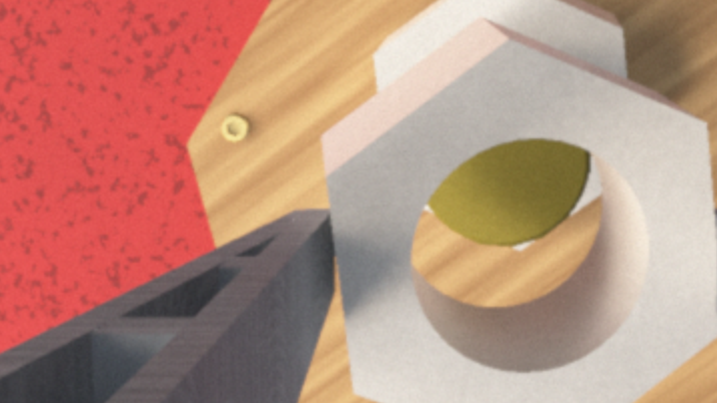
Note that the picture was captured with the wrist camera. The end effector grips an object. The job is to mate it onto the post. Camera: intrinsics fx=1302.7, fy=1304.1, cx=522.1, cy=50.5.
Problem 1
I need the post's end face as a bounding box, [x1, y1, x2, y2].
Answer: [418, 77, 585, 242]
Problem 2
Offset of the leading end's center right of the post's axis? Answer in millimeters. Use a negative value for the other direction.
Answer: 0.1
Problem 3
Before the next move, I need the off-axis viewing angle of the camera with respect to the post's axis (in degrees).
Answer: 13°
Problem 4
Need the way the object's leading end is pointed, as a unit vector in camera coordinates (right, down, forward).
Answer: [-0.17, -0.13, 0.98]
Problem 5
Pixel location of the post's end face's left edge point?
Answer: (418, 160)
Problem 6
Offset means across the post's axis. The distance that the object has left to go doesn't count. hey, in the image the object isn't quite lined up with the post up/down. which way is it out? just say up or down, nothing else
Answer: down
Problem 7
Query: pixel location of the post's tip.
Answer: (502, 160)
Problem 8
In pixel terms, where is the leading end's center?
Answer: (500, 205)
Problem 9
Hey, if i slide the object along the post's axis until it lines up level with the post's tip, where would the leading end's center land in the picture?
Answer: (502, 169)
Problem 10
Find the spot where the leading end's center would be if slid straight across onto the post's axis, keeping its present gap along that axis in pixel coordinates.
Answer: (499, 196)
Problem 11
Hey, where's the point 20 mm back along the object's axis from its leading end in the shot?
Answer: (531, 255)
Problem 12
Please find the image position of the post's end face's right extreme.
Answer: (585, 160)
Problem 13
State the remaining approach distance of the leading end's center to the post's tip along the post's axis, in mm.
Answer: Hard to tell from nearly end-on: about 10 to 28 mm. A look from the side would help.
